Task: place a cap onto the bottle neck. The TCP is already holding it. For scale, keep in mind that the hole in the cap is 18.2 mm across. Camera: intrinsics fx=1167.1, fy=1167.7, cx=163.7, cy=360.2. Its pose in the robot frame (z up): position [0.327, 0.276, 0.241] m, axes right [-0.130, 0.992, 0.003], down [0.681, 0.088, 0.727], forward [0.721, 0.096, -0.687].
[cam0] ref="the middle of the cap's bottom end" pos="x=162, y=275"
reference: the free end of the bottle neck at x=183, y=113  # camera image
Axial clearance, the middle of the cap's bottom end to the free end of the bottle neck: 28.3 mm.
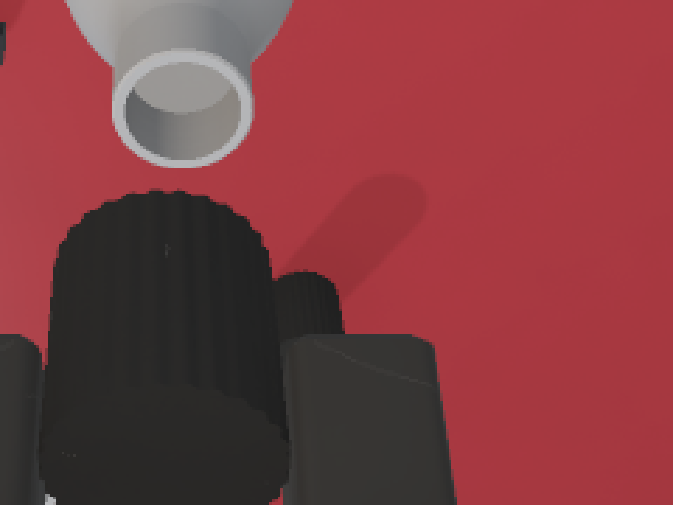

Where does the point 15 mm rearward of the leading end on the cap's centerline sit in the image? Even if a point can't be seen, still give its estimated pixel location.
x=163, y=383

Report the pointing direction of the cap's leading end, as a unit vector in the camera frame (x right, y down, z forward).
[-0.01, -0.72, 0.69]

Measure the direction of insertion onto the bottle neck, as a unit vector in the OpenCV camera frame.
[0.00, -0.73, 0.69]

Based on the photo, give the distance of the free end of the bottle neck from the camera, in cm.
14.2 cm

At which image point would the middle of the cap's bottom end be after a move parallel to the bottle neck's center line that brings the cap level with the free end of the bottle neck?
x=162, y=114

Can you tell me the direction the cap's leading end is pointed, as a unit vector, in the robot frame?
[0.00, -0.01, -1.00]

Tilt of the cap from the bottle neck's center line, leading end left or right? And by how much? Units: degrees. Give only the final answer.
0°

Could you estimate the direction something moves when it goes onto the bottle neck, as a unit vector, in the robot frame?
[0.00, 0.00, -1.00]

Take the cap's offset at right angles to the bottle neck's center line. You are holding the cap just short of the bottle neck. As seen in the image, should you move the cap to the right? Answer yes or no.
Yes

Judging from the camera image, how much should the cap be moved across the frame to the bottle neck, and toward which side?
2 mm toward the right

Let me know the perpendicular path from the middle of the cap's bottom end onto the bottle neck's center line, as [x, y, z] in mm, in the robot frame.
[-0.6, 2.4, 0.0]

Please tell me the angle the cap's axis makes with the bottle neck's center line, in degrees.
0
